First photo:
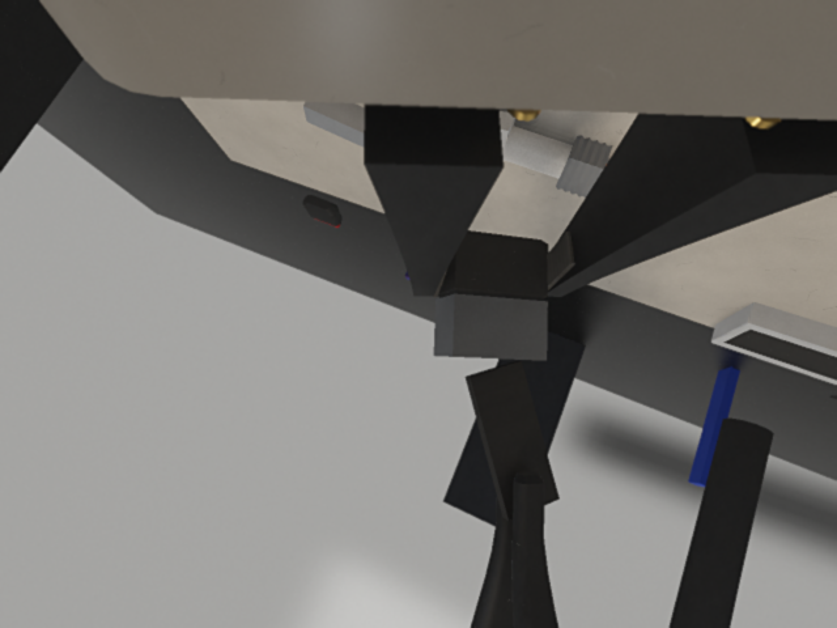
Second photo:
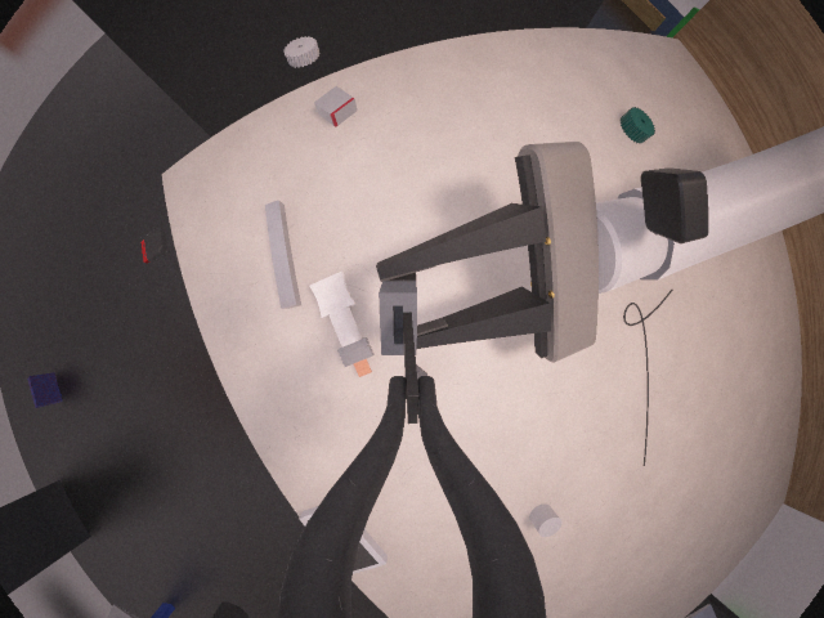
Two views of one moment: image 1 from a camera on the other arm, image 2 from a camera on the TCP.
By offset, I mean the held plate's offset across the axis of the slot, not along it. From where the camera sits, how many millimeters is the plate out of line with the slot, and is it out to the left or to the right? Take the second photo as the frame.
4 mm, to the right
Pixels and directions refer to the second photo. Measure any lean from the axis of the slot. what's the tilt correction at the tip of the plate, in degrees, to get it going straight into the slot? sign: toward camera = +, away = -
-17°
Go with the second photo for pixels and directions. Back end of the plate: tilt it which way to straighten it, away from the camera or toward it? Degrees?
Toward the camera, 17°
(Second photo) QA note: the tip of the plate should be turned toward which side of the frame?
Right
